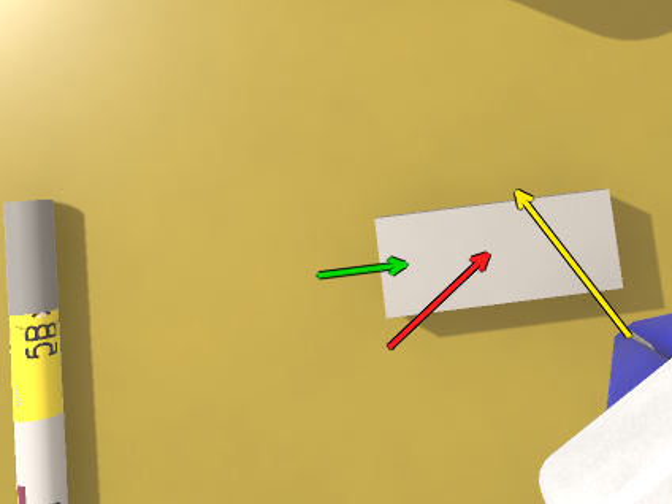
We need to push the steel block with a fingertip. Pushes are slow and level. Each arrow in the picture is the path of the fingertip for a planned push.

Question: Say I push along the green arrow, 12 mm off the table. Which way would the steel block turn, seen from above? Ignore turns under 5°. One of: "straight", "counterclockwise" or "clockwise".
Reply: straight

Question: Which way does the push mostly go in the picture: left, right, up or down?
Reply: right

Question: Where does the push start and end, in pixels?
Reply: From [319, 275] to [404, 264]
